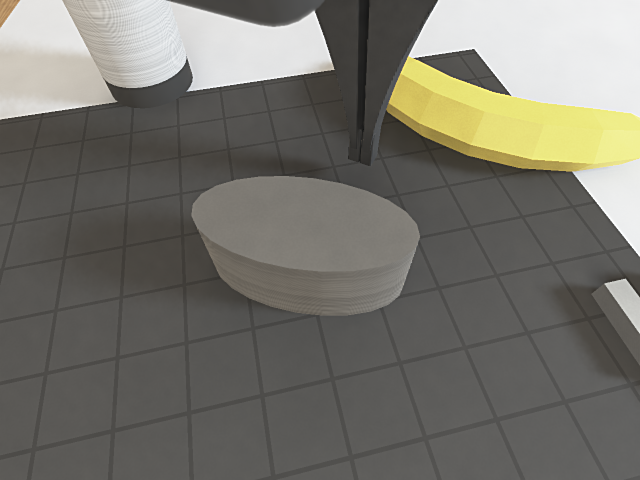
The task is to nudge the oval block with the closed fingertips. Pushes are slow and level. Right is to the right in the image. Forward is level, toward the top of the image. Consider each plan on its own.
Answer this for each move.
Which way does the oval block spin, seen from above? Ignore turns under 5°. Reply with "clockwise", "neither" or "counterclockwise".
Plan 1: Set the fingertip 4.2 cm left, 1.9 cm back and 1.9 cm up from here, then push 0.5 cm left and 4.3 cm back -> counterclockwise
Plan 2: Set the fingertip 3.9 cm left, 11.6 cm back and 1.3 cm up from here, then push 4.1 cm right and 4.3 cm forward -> counterclockwise
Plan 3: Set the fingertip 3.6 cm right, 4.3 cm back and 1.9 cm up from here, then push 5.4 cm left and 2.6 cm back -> clockwise
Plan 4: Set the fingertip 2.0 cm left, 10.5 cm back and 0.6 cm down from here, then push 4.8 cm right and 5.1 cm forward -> counterclockwise
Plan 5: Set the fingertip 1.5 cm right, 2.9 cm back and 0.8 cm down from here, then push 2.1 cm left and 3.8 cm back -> clockwise
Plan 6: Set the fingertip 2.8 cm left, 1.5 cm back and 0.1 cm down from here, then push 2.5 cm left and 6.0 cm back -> counterclockwise
